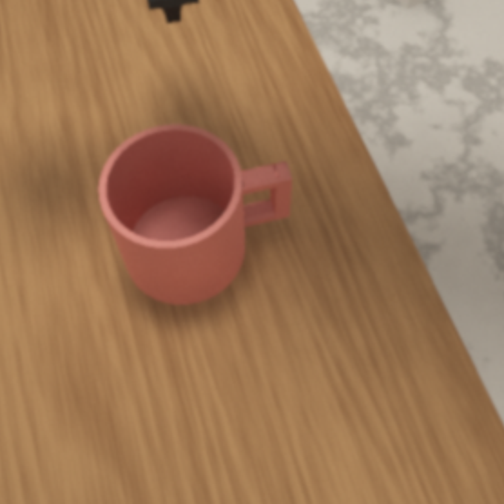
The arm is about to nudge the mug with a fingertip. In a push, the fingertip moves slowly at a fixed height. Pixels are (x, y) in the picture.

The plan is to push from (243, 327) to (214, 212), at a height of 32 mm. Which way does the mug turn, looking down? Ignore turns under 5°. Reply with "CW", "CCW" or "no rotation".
CCW
